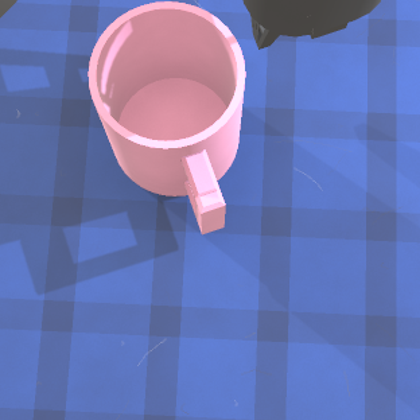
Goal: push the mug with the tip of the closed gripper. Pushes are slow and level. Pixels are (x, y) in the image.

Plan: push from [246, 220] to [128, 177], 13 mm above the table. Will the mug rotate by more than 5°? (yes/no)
yes

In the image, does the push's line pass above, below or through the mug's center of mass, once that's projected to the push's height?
Below it

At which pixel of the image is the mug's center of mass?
[176, 122]

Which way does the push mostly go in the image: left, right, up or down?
left
